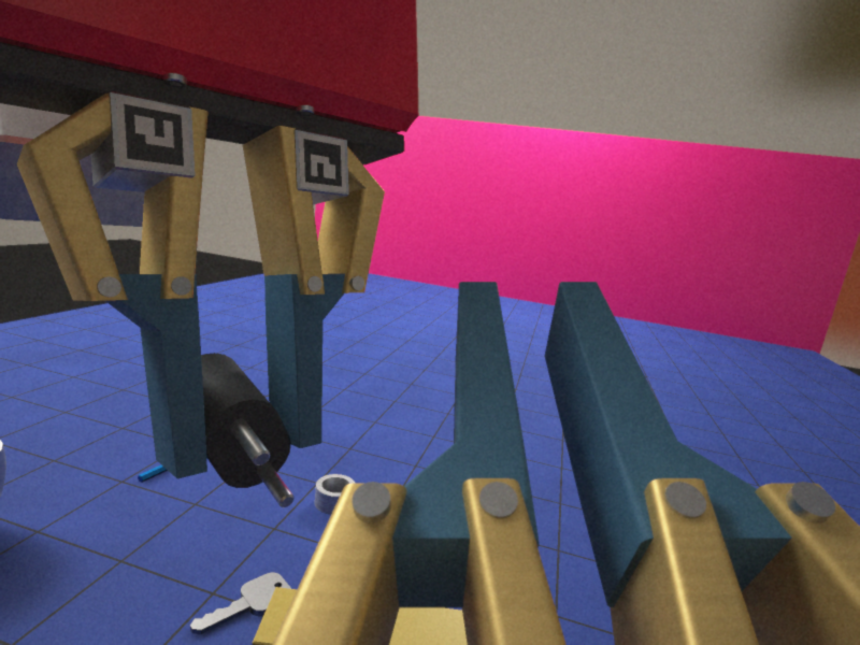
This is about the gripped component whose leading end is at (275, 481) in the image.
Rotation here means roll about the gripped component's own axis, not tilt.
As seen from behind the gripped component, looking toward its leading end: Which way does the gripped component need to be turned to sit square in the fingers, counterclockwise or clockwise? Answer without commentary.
counterclockwise
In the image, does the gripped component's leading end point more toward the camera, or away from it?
toward
